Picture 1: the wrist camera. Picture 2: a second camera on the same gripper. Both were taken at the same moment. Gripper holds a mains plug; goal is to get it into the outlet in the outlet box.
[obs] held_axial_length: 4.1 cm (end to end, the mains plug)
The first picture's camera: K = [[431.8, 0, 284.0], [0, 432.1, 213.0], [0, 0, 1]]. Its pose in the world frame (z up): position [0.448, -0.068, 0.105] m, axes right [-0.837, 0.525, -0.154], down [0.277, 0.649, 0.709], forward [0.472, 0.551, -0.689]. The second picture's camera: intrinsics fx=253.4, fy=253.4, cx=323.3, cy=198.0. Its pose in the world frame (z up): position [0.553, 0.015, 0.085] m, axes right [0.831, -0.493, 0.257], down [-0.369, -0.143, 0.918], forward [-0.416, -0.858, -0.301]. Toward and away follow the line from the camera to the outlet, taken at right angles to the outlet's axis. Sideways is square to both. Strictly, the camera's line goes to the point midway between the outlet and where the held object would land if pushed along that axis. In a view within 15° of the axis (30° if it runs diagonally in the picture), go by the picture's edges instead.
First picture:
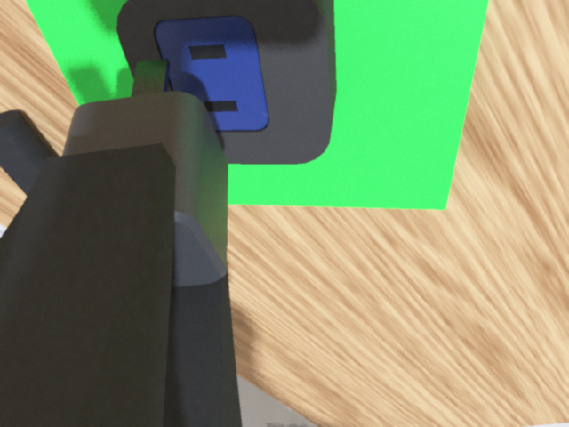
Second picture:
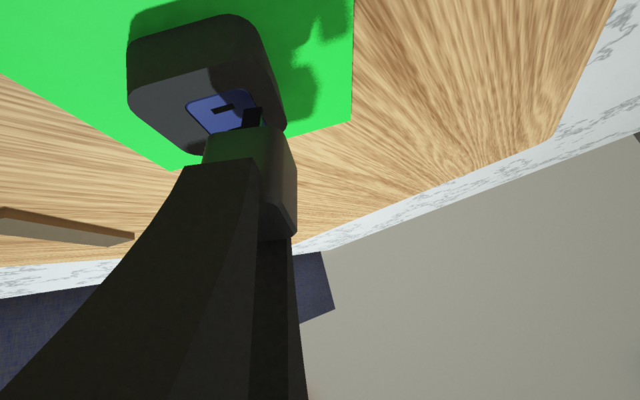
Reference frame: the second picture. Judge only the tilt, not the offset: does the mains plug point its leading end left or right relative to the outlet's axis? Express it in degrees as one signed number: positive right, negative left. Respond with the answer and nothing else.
13

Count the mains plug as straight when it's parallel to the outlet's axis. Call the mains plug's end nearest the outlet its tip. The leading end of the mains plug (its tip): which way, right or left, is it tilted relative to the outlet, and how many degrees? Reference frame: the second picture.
Right, 13°

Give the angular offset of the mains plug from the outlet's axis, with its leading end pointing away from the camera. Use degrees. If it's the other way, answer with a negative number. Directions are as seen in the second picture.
11

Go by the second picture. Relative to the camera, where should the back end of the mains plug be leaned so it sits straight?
Away from the camera

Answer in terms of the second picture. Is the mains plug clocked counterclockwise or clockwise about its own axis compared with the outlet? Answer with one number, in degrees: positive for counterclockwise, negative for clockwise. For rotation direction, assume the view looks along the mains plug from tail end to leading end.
0

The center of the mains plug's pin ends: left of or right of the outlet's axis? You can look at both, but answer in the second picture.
Right

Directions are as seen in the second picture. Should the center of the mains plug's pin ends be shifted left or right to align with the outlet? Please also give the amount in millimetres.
Left, 9.7 mm

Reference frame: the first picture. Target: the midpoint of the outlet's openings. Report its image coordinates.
(214, 80)

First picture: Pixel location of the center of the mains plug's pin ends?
(165, 86)

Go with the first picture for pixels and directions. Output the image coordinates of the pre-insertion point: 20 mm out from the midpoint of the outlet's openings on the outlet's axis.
(185, 134)

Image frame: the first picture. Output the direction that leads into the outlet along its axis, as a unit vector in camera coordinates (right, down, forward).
[0.15, -0.71, 0.69]

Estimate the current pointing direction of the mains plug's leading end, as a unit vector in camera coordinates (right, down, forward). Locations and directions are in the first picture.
[-0.05, -0.85, 0.52]

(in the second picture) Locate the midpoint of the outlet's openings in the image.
(231, 119)

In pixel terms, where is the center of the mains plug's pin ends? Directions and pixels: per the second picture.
(260, 123)

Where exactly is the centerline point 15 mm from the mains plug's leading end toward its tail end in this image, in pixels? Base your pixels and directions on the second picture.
(256, 154)

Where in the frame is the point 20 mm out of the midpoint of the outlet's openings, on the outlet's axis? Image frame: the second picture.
(240, 168)

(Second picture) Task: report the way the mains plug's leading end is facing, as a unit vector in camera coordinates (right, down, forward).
[-0.05, -0.85, 0.52]

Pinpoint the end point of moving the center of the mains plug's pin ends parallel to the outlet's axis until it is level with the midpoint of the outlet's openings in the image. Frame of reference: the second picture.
(258, 114)

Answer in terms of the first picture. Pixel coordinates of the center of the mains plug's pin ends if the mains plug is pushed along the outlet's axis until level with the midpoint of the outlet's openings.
(171, 77)

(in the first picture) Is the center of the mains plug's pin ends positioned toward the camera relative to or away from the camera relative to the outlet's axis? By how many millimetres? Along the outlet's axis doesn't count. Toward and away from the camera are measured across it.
Away, 5.7 mm

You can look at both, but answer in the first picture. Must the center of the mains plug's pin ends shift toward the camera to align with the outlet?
Yes
